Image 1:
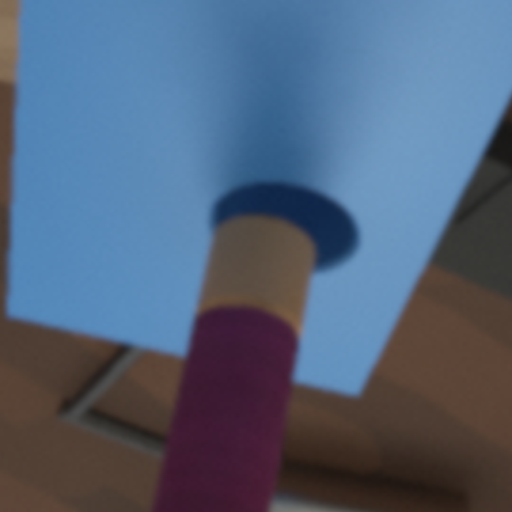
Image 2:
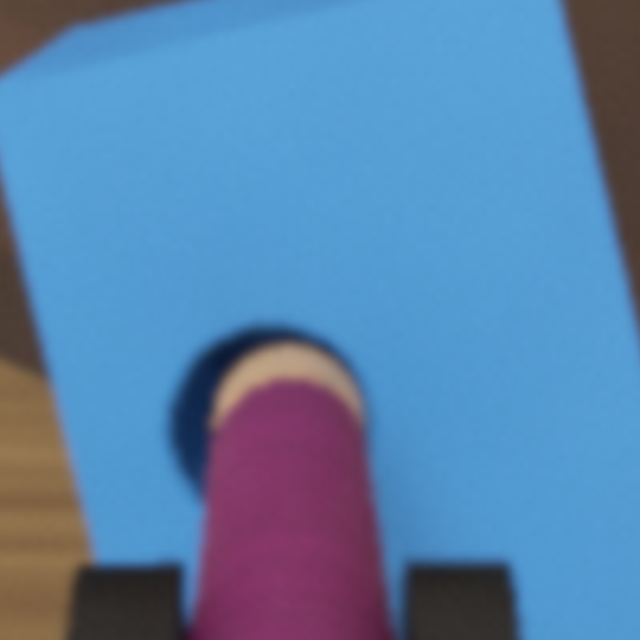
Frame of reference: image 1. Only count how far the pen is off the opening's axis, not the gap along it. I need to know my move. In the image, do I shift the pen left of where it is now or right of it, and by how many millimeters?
Right of it, 2 mm
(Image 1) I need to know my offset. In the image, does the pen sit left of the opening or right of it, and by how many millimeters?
Left of it, 2 mm
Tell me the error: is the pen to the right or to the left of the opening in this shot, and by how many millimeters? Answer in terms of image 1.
To the left, 2 millimeters
